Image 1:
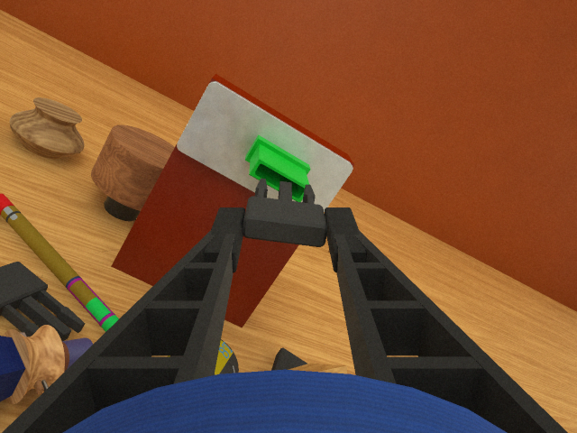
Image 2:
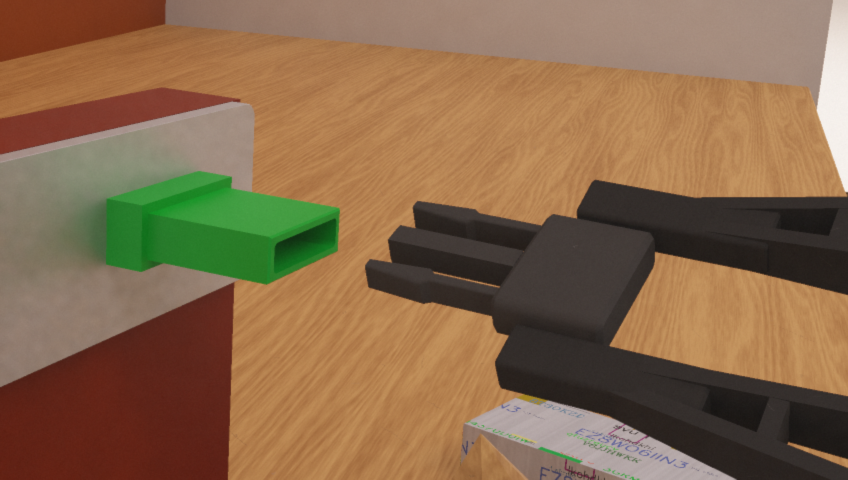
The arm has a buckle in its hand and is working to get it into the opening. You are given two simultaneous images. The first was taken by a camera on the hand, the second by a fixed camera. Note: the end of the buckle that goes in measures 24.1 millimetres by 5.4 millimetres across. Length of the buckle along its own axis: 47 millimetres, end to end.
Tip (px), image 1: [284, 187]
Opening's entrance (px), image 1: [280, 181]
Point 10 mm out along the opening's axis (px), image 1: [280, 188]
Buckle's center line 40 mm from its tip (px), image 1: [284, 224]
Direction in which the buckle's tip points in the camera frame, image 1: [0.00, -0.37, 0.93]
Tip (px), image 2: [393, 243]
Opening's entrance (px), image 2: [306, 245]
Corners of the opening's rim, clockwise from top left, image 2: [274, 243], [336, 217], [335, 246], [273, 274]
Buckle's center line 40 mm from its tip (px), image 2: [593, 286]
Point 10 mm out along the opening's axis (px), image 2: [351, 253]
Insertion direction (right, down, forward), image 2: [-0.91, -0.17, 0.38]
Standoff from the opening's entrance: 19 mm
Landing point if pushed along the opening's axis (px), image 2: [305, 226]
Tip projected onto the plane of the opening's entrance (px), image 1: [283, 173]

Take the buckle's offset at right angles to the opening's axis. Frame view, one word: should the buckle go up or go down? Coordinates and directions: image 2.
down

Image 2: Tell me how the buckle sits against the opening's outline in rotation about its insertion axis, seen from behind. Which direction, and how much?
Counterclockwise, 24 degrees

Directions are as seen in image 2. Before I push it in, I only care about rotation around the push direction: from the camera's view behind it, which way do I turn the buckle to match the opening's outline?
Clockwise

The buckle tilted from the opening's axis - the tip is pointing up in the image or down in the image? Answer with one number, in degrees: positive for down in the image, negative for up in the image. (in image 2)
-1

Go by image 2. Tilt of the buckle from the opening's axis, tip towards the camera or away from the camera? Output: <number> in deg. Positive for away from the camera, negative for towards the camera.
2

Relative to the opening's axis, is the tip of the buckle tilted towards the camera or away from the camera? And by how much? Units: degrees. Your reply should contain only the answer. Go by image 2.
Away, 2°

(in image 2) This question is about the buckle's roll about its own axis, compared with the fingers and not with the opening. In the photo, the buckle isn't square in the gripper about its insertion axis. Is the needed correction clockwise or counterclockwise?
Counterclockwise

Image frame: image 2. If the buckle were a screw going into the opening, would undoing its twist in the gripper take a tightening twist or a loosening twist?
It would take a loosening twist of 8 degrees.

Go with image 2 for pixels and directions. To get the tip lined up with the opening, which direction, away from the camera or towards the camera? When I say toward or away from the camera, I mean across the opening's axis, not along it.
Away
